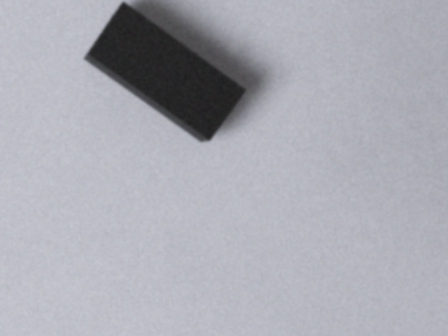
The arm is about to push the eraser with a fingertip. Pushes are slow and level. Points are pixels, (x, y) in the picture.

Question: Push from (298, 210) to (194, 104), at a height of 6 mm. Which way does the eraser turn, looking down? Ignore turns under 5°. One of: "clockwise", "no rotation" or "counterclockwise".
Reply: no rotation
